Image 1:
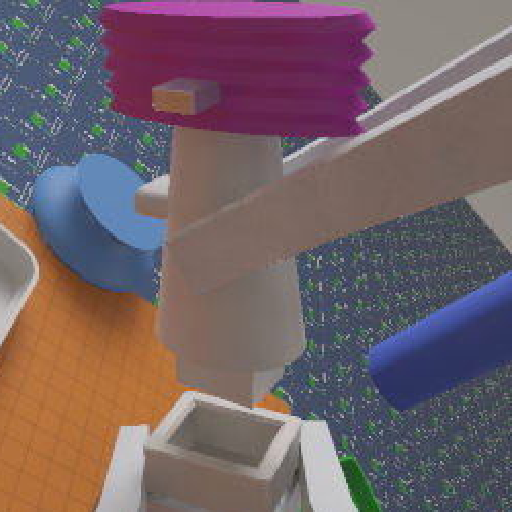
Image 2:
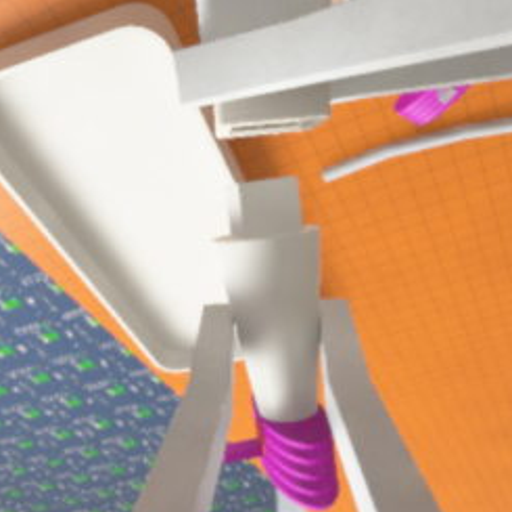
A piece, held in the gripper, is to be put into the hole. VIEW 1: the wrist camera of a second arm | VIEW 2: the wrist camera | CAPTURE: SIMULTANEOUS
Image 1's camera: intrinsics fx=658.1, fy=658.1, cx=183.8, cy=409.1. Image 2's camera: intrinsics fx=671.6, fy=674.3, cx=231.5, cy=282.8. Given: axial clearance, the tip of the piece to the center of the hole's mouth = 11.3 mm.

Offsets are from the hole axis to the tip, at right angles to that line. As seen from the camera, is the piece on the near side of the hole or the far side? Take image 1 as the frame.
far

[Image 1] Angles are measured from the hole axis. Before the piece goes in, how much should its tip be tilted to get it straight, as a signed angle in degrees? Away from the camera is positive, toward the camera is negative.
-2.5°

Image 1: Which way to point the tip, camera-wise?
Toward the camera.

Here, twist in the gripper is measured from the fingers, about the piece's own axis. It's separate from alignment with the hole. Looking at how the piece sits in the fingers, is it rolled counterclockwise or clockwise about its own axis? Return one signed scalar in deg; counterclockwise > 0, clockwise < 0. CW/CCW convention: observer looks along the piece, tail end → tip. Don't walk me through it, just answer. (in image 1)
-12.9

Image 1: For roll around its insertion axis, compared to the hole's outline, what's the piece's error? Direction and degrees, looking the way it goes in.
Clockwise 8.7°
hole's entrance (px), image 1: [223, 431]
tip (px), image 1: [229, 381]
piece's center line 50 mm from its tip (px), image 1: [225, 139]
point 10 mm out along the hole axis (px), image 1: [223, 394]
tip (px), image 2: [258, 181]
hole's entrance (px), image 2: [269, 128]
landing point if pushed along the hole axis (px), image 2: [254, 130]
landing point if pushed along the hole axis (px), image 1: [229, 422]
